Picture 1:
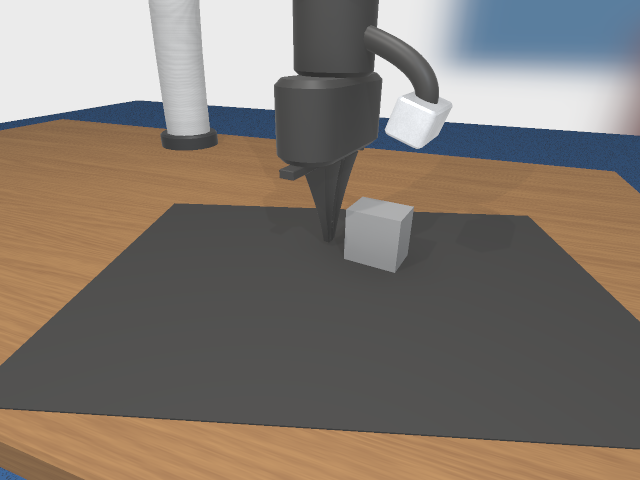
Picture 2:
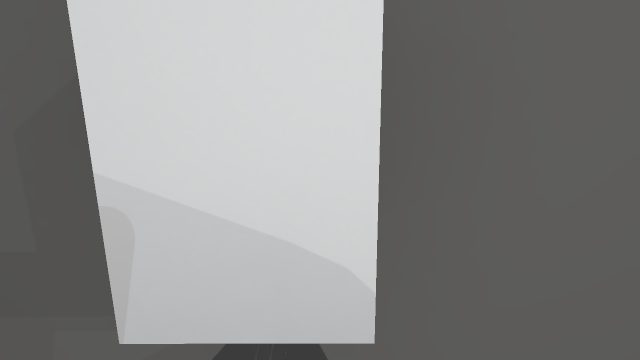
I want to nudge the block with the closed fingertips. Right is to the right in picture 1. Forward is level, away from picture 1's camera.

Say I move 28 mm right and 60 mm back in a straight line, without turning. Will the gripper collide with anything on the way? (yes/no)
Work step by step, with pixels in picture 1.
Path of the gripper's tip: (329, 239) to (370, 279)
Height above the table: 4 mm to 4 mm
After 21 mm, a finger hits the block at (357, 200).
Answer: yes
